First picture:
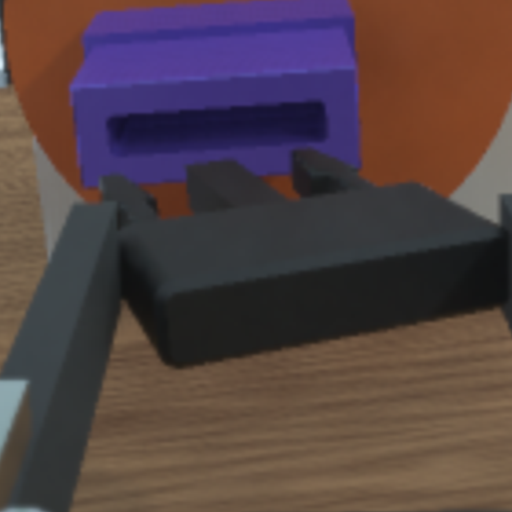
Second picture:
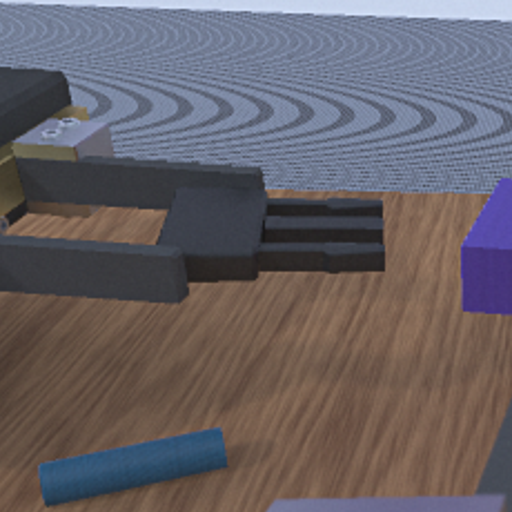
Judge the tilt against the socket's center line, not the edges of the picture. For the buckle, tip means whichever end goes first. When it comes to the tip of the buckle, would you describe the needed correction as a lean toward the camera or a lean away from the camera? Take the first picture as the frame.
Toward
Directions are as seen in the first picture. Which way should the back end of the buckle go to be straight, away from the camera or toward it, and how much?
Away from the camera, 7.7 degrees.
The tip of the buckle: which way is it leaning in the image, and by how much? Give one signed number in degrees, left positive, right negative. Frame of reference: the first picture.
16.8°
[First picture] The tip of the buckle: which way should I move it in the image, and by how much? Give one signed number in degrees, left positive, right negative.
-16.8°
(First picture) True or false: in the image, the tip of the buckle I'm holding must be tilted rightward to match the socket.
True
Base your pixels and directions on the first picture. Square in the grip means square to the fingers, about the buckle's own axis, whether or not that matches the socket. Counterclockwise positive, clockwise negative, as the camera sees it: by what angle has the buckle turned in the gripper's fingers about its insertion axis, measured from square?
2.7°
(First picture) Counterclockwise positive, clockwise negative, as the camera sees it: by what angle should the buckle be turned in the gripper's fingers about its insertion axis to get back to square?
-2.7°
